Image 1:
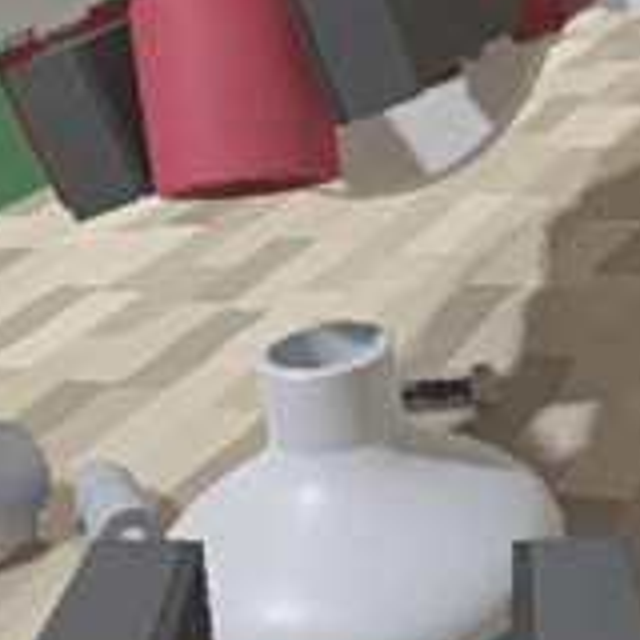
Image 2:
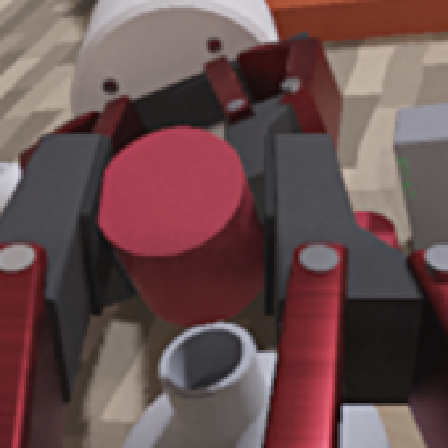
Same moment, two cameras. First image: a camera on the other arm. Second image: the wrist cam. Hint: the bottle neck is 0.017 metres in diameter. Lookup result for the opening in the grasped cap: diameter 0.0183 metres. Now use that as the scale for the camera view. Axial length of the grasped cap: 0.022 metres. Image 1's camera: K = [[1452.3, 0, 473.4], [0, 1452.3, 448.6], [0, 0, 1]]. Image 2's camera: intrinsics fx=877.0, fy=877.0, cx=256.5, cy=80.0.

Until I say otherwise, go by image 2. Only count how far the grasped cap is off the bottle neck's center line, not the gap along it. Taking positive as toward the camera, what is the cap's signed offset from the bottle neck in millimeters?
+2 mm
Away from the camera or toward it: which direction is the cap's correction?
Away from the camera.
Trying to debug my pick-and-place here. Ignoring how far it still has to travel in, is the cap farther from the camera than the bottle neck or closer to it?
Closer
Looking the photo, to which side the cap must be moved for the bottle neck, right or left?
Left
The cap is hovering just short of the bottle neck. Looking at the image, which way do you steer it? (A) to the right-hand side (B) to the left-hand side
B
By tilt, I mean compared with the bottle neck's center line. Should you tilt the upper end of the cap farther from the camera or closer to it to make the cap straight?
farther
